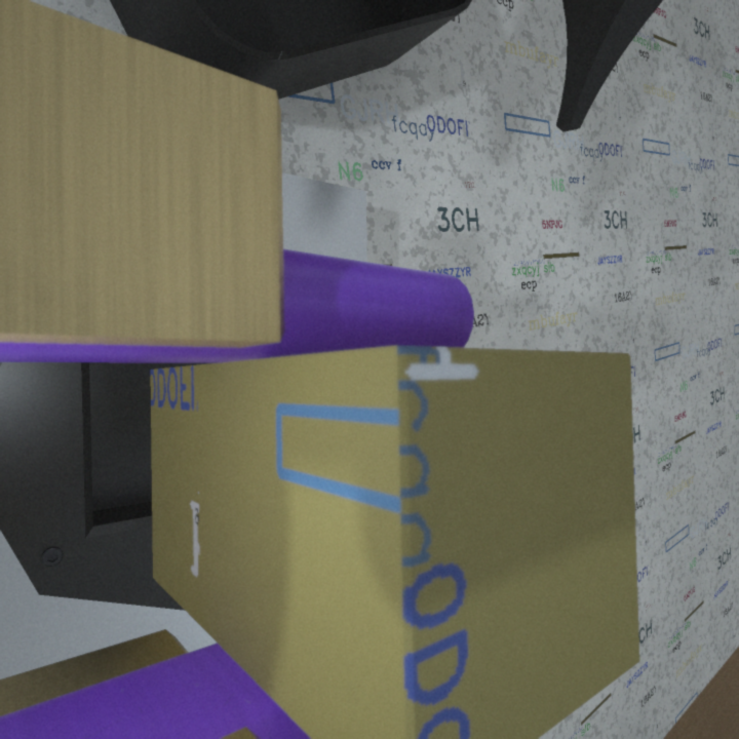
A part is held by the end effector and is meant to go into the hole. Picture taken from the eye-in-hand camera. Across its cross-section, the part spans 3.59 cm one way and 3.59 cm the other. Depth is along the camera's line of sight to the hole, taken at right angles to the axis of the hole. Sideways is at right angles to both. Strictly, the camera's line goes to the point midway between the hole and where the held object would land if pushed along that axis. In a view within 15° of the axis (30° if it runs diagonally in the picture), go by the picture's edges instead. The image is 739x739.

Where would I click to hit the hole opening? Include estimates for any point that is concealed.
[181, 434]
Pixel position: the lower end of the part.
[247, 461]
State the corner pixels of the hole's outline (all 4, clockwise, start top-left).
[90, 355], [255, 354], [256, 498], [94, 528]
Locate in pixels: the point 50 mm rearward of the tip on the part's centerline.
[428, 508]
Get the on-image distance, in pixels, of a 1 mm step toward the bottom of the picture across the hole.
3.9
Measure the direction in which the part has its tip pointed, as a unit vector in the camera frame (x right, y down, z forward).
[-0.62, 0.03, 0.79]
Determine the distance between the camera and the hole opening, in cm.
14.7 cm
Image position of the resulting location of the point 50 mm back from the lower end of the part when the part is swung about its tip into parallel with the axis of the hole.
[417, 533]
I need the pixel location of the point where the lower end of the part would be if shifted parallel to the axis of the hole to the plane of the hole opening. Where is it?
[180, 433]
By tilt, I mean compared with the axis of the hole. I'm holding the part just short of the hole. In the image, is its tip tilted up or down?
Down
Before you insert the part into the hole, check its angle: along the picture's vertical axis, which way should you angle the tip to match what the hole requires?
Up
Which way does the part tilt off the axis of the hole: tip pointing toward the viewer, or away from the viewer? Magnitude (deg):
0°
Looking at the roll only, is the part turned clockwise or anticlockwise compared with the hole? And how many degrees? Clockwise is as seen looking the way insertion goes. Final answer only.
Clockwise, 1°
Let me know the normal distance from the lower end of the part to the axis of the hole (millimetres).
0.4 mm
